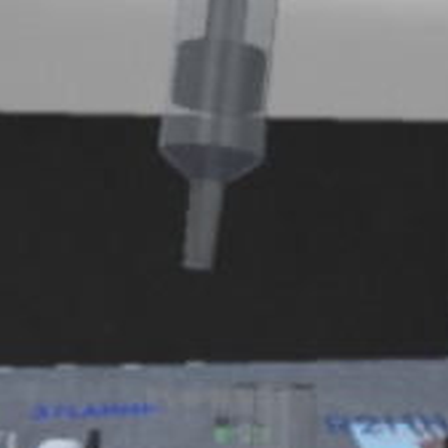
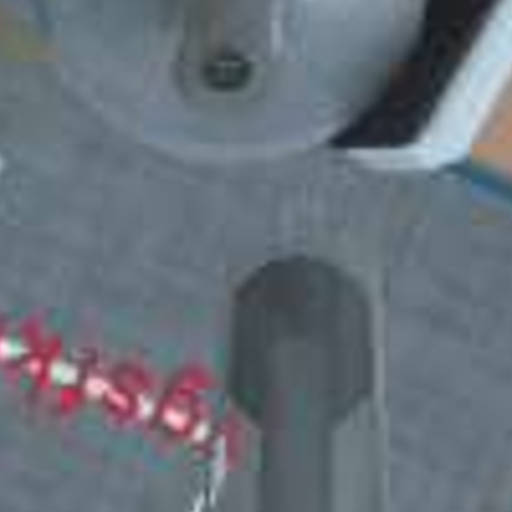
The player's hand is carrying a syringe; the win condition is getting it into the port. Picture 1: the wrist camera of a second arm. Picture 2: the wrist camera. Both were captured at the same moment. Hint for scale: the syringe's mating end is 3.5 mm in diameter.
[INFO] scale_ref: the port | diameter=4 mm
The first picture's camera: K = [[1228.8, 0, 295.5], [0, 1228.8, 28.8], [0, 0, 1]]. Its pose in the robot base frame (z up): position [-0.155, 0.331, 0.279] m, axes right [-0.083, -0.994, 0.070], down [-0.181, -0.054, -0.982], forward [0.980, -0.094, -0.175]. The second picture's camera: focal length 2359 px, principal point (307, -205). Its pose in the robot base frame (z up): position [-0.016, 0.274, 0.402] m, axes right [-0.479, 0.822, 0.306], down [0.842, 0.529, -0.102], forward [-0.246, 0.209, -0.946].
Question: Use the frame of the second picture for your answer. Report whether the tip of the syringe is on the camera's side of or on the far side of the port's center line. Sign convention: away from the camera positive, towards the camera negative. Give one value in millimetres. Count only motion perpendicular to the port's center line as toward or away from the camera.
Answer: +5.5

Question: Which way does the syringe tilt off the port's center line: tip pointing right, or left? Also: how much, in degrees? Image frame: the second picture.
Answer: right, 1°

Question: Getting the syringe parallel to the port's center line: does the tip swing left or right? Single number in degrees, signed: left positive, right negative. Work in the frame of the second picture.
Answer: +1

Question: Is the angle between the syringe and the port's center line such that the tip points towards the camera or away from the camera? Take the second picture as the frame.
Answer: away

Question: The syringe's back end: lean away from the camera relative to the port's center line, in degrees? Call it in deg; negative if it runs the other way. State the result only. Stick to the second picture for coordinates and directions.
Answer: -5
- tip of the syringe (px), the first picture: (197, 266)
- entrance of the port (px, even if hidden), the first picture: (273, 386)
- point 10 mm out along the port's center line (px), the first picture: (275, 286)
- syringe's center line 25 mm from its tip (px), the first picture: (224, 39)
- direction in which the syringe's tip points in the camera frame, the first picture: [-0.09, 0.95, -0.31]
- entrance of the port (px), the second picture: (225, 70)
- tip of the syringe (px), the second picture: (302, 211)
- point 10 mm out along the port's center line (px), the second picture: (222, 132)
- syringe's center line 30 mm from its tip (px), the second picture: (297, 418)
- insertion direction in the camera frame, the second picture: [-0.01, -0.35, 0.94]
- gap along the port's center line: 11.9 mm
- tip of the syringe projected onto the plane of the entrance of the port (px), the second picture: (301, 133)
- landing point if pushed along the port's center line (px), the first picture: (192, 385)

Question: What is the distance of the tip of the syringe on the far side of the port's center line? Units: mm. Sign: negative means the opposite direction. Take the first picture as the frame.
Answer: +0.8
